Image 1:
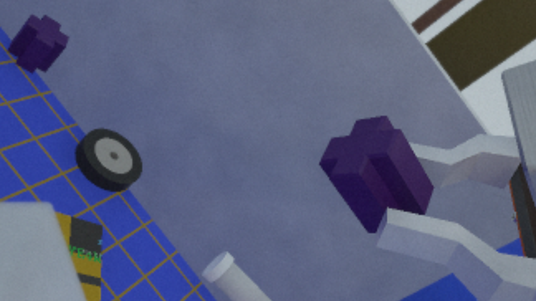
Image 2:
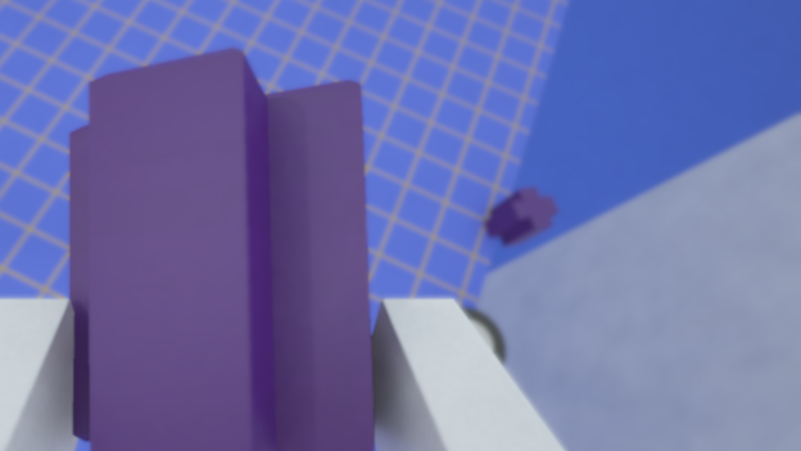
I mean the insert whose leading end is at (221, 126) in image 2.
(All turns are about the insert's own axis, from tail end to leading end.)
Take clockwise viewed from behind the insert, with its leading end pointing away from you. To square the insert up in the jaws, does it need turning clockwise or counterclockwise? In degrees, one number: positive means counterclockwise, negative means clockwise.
-18
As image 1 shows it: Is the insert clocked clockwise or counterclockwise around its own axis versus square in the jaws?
clockwise
